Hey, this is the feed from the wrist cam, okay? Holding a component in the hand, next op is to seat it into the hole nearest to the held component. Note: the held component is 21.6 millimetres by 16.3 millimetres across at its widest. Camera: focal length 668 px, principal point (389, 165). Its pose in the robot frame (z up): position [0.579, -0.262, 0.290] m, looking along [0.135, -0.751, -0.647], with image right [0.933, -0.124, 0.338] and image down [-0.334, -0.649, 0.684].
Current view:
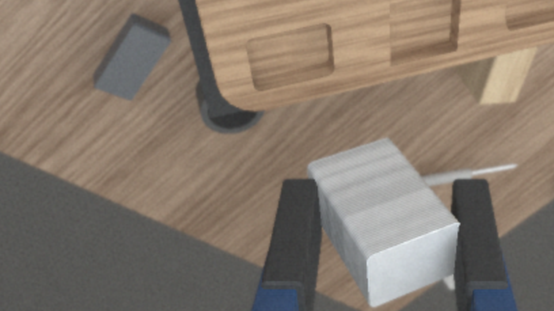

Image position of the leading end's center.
(351, 175)
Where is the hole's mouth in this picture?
(292, 57)
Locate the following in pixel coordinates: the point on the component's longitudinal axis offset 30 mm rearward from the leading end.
(410, 258)
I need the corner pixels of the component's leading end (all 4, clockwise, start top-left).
(306, 162), (390, 135), (391, 186), (312, 214)
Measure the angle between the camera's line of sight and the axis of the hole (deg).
38°
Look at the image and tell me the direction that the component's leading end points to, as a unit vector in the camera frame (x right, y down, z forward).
[-0.45, -0.57, 0.68]
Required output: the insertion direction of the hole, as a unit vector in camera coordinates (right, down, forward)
[-0.34, -0.68, 0.65]
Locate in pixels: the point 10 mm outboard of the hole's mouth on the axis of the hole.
(301, 80)
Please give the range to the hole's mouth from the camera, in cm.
18.2 cm
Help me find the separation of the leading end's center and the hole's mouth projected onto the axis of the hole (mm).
38 mm
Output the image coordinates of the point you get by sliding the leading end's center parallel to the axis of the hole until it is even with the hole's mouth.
(310, 80)
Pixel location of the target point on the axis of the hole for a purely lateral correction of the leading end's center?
(332, 153)
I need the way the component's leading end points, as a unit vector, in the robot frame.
[-0.14, -0.08, -0.99]
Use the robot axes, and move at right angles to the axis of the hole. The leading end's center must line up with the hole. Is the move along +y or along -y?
+y
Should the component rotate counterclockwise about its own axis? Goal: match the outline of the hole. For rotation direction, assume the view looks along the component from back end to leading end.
yes
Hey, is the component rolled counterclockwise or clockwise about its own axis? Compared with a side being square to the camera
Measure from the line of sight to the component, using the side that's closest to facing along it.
clockwise
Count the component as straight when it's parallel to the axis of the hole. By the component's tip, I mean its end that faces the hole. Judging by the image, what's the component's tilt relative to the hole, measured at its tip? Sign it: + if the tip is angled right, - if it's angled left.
-8°
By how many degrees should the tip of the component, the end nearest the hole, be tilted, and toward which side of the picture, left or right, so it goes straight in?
8° to the right
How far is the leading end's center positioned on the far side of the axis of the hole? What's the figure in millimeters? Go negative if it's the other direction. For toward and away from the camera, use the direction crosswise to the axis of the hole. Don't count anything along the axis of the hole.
10
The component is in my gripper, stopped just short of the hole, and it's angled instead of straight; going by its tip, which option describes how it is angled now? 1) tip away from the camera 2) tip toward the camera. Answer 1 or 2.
1
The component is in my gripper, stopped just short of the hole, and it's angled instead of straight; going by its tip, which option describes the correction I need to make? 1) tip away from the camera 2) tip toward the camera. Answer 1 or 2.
2
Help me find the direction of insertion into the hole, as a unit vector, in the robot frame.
[0.00, 0.00, -1.00]
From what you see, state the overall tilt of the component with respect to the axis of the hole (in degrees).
9°
